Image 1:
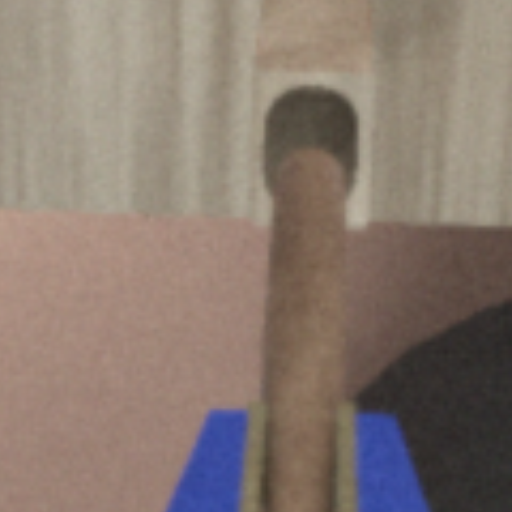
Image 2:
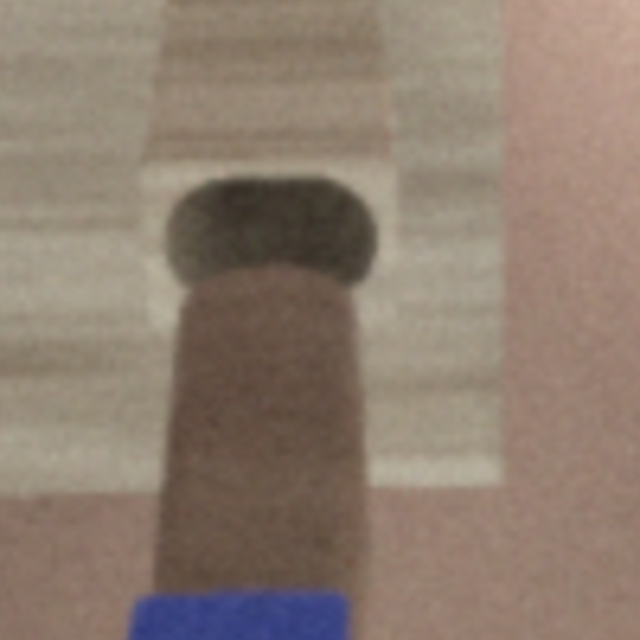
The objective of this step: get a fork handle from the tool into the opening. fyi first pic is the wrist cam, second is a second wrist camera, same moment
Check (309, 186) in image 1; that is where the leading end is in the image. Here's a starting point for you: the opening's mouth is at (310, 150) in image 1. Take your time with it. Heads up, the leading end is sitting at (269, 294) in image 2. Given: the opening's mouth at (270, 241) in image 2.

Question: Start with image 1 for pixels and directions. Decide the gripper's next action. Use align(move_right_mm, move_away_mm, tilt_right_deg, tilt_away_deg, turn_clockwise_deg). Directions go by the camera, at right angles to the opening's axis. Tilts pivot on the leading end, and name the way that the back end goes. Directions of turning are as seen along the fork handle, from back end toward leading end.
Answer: align(0.0, 0.0, 0, 0, 0)
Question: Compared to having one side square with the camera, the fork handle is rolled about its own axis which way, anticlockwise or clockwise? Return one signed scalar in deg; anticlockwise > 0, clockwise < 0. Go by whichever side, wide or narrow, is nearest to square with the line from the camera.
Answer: 0
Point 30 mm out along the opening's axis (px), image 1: (306, 285)
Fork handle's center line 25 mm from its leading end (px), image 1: (305, 306)
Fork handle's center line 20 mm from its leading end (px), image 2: (265, 435)
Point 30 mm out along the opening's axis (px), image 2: (265, 445)
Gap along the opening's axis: 8.8 mm
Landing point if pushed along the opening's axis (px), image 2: (270, 241)
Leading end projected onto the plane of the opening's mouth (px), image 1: (310, 150)
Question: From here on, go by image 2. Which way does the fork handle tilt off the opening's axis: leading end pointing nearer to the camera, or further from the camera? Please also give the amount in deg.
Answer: 0 degrees
